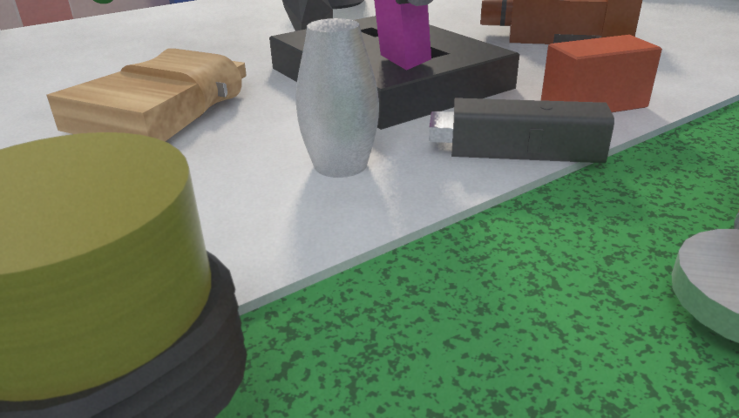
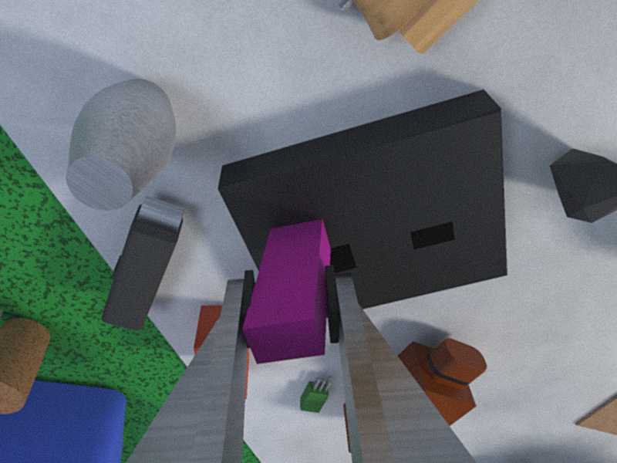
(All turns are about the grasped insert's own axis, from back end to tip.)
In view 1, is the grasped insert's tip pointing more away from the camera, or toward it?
away
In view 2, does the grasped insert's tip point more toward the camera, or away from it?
away
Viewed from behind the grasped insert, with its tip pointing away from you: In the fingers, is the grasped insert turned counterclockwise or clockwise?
counterclockwise
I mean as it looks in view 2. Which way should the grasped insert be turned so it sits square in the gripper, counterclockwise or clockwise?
clockwise
